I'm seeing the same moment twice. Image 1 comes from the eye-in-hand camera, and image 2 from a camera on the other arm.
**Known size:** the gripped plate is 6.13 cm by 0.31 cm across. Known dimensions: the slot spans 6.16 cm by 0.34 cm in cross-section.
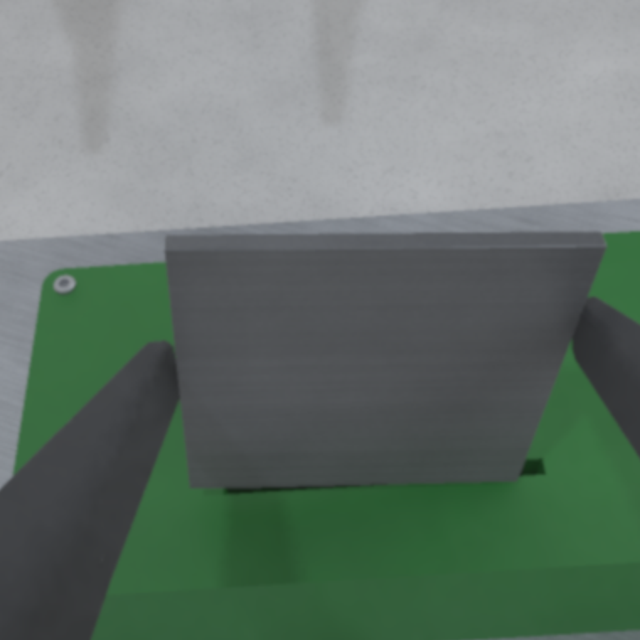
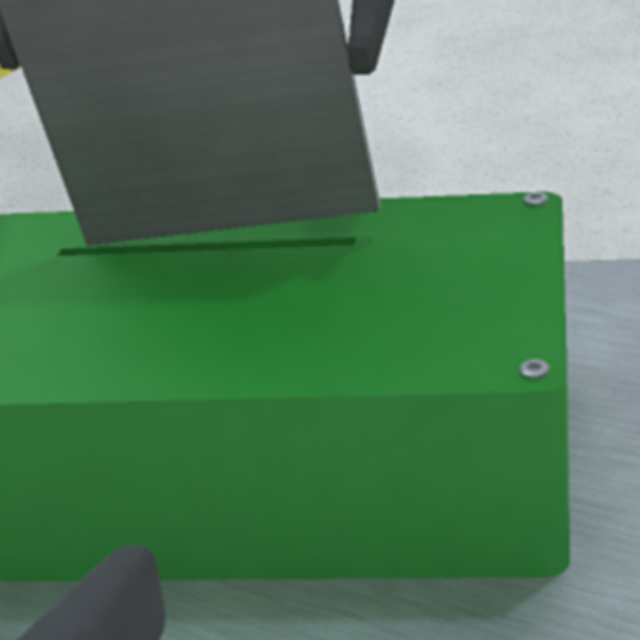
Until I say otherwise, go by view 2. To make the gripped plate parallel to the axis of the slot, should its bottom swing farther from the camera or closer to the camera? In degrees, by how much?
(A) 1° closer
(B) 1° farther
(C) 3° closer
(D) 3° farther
C
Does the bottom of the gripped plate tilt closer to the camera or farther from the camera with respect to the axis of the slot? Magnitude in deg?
3° farther
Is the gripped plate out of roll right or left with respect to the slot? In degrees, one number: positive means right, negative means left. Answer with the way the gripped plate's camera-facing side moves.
0
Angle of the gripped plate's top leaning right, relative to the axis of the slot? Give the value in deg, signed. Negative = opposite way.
-6
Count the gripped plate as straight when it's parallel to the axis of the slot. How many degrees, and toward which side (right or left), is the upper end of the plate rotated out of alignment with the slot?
6° to the left
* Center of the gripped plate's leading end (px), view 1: (354, 478)
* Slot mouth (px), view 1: (383, 476)
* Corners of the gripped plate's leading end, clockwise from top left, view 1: (190, 474), (513, 467), (516, 481), (189, 489)
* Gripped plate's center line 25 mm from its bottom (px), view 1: (364, 400)
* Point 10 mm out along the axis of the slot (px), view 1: (384, 452)
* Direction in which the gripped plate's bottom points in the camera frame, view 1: [-0.03, 0.68, 0.74]
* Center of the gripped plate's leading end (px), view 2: (231, 225)
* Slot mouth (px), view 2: (205, 246)
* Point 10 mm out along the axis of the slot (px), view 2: (196, 201)
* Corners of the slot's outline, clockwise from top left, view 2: (61, 248), (356, 237), (354, 245), (56, 256)
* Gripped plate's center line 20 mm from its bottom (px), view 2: (206, 136)
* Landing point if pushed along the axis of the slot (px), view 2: (234, 241)
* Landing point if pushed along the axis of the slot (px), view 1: (354, 486)
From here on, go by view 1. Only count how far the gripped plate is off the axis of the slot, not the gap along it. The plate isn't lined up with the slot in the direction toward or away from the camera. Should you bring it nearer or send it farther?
Farther
